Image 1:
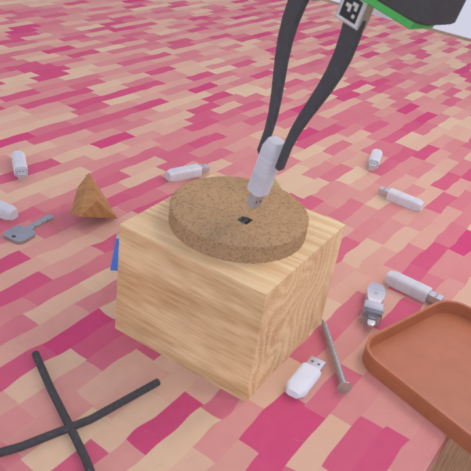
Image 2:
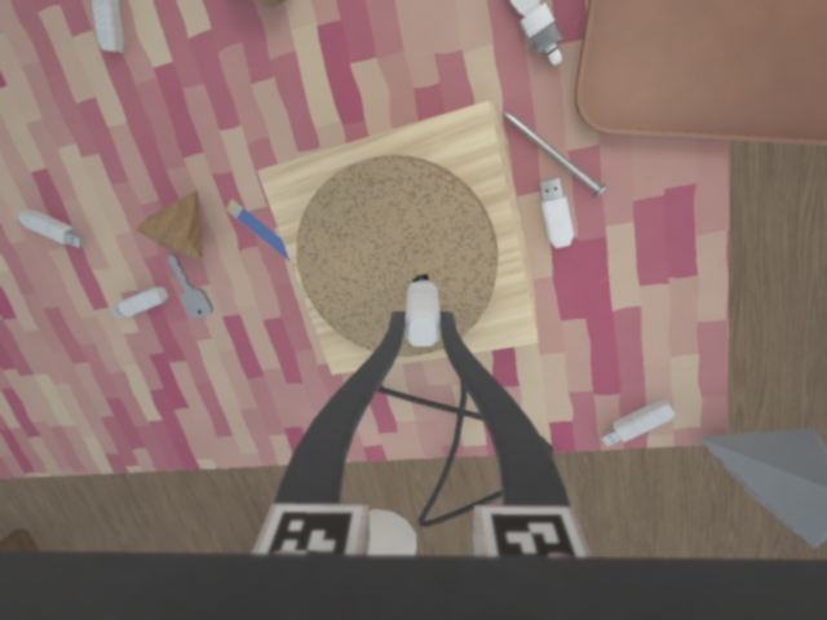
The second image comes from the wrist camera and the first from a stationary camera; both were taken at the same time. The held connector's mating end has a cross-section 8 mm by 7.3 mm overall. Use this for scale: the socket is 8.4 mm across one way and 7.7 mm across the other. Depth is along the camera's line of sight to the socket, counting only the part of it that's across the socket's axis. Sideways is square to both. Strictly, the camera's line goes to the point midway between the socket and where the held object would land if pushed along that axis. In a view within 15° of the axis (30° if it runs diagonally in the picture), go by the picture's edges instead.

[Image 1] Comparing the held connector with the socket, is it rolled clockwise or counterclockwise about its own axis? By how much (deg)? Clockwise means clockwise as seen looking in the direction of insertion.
clockwise, 15°
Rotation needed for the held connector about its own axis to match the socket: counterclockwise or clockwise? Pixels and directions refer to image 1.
counterclockwise
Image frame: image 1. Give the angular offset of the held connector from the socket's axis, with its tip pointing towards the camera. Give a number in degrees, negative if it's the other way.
-6
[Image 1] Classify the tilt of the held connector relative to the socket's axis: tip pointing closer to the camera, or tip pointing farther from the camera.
farther
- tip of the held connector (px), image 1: [252, 205]
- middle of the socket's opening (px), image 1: [244, 220]
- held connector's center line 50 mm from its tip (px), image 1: [275, 143]
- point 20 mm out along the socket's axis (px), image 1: [248, 194]
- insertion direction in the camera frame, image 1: [-0.13, 0.85, 0.52]
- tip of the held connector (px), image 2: [422, 288]
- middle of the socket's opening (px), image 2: [422, 283]
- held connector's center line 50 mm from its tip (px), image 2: [422, 330]
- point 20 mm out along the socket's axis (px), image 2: [413, 298]
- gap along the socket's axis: 12.5 mm
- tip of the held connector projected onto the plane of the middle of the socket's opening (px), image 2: [427, 279]
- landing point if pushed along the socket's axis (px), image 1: [249, 221]
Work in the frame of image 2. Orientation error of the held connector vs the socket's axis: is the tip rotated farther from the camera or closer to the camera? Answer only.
farther
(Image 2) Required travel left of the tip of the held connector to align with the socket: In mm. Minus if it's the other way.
+1.4
